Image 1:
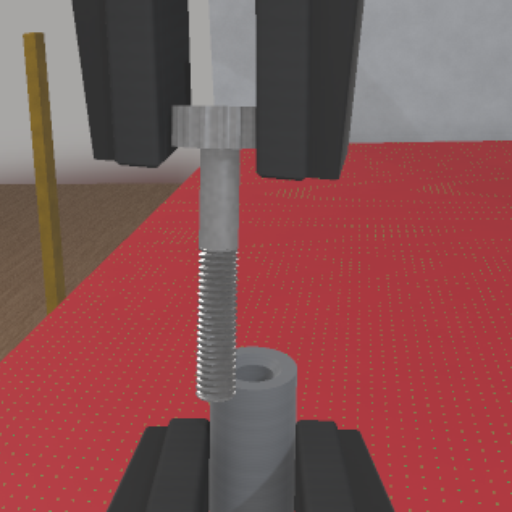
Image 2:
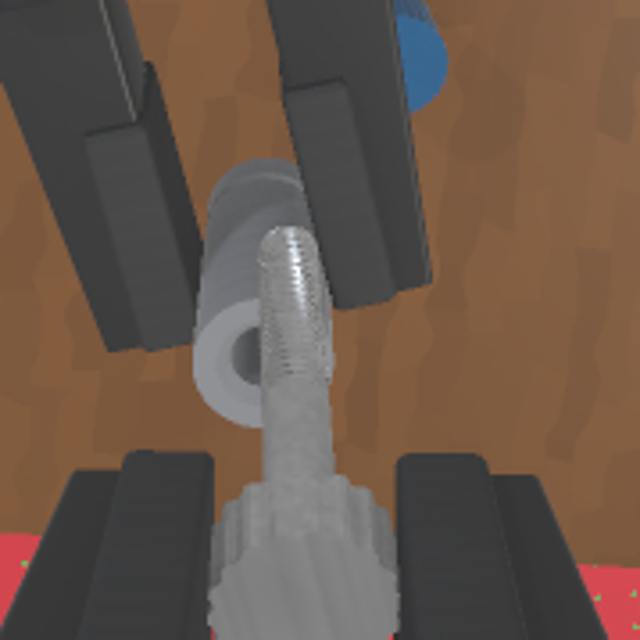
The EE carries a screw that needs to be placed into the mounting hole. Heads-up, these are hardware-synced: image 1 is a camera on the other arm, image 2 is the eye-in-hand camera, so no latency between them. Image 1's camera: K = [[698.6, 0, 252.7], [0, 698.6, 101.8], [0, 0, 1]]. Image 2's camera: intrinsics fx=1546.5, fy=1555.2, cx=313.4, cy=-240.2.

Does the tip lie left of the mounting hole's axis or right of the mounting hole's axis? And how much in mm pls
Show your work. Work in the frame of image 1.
Tip at (215, 394), mounting hole at (253, 366)
Gap along the axis ≈ 1.9 mm
Pushed straight in, it lands at (215, 409)
Its miss has a component of 37.5 px left
Scale that way ≈ 7.69 px/mm
Offset = 37.5 / 7.69 = 4.9 mm
Answer: 4.9 mm left

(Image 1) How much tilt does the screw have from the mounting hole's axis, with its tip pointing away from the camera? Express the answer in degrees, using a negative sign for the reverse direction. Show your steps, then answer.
If it were straight, the screw would be seen about 60° from end-on
It's seen about 68° from end-on
Its back end leans 68 - 60 = 8° farther from the camera, so its tip points closer to the camera
Answer: -8

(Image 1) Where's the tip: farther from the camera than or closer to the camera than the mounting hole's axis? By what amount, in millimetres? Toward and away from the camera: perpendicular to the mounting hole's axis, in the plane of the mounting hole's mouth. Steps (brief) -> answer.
Image 1: tip at (215, 394), mounting hole at (253, 366)
Image 2: tip at (288, 249), mounting hole at (263, 363)
Let g be the gap along the axis, d the offset away from image 1's camera, and s the offset to the right in image 1
s ≈ -4.9 mm
In image 1 it looks -3.3 mm out along the axis: 0.89 g + 0.46 d + 0.01 s = -3.3
In image 2 it looks -8.7 mm out along the axis: 0.53 g + 0.82 d + 0.23 s = -8.7
Solving: g = 1.7 mm, d = -10.3 mm
Answer: 10.3 mm closer
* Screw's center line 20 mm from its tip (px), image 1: (218, 230)
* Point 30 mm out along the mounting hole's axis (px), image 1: (256, 152)
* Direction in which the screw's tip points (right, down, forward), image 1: [-0.02, 1.00, -0.02]
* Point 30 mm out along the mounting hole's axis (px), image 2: (256, 625)
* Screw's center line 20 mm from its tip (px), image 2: (296, 427)
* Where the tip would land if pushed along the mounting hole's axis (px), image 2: (288, 238)
